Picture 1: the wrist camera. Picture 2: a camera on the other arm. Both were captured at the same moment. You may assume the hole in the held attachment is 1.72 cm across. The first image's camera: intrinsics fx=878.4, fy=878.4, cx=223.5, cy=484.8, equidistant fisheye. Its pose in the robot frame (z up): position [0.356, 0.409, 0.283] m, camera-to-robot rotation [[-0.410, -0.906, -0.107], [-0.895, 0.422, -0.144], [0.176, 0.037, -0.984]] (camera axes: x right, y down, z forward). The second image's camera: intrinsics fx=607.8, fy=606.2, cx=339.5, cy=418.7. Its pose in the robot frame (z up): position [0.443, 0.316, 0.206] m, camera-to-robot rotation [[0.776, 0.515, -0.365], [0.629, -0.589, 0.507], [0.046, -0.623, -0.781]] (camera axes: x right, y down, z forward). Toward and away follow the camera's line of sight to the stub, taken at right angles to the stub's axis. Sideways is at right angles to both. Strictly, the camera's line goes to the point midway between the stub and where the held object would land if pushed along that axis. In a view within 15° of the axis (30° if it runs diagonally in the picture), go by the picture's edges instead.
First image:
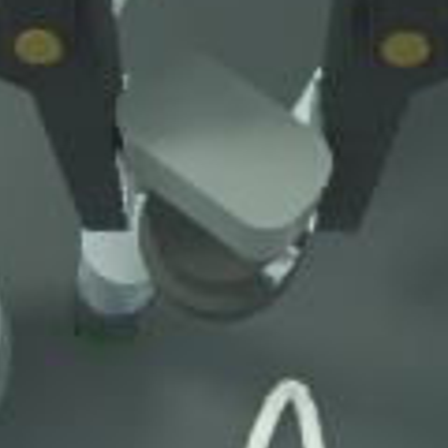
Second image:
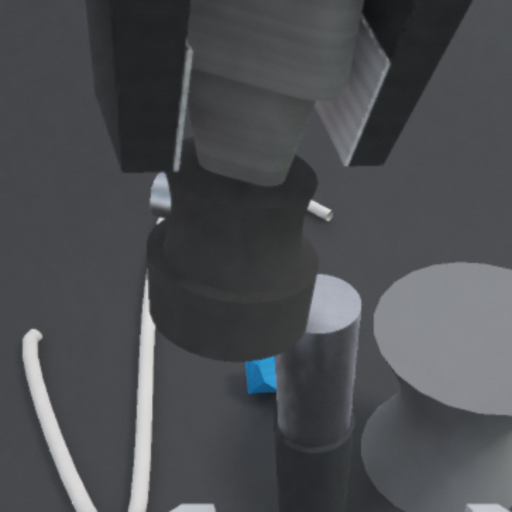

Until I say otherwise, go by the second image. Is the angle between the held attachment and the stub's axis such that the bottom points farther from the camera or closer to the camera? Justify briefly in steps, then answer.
If it were straight, the held attachment would be seen about 49° from end-on
It's seen about 53° from end-on
Its rear end leans 53 - 49 = 4° farther from the camera, so its bottom points closer to the camera
Answer: Closer
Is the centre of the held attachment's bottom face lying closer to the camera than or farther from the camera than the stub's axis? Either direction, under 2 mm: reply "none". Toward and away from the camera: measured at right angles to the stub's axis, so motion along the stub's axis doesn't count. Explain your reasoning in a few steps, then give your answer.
The second image: bottom at [230, 310], stub at [316, 302]
The first image: bottom at [221, 245], stub at [129, 237]
Let g be the gap along the axis, d the offset away from the second image's camera, and s the offset to the right in the second image
s ≈ -15.8 mm
In the second image it looks -1.8 mm out along the axis: 0.76 g + 0.65 d + 0.06 s = -1.8
In the first image it looks 3.3 mm out along the axis: 0.25 g - 0.96 d + 0.09 s = 3.3
Solving: g = 2.5 mm, d = -4.3 mm
Answer: Closer
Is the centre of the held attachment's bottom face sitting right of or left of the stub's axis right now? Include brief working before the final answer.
Bottom at [230, 310], stub at [316, 302]
Gap along the axis ≈ 2.5 mm
Pushed straight on, it lands at [231, 320]
Its miss has a component of 85.8 px left
Scale that way ≈ 5.44 px/mm
Offset = 85.8 / 5.44 = 15.8 mm
Answer: Left
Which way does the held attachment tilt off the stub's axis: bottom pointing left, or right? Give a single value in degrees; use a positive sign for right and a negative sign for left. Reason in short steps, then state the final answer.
Bottom at [230, 310]
30 mm back along its center line: [244, 142]
If it were straight, that would be at [209, 146]
The difference has a component of 34.0 px right
At about 7.17 px/mm, that's 34.0 / 7.17 = 4.7 mm
Its rear end leans asin(4.7 / 30) = 9° that way, so its bottom points left
Answer: -9
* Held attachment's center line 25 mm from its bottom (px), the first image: [222, 208]
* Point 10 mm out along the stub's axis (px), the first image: [133, 223]
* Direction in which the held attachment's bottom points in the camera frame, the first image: [0.00, -0.04, 1.00]
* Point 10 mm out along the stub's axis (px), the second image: [317, 258]
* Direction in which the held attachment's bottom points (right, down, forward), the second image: [-0.20, 0.67, 0.71]
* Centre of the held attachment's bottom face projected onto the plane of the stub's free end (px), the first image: [219, 248]
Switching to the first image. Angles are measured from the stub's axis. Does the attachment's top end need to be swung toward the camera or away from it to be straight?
The top end needs to be swung away from the camera.
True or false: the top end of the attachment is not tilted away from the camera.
True
